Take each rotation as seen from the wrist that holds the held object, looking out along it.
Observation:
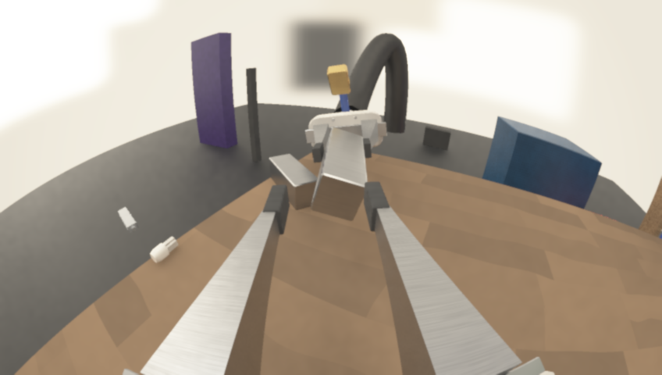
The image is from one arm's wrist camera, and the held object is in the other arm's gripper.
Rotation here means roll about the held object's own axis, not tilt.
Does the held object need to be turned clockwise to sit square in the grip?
yes
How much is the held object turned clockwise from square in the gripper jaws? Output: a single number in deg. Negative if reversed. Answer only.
-24.6
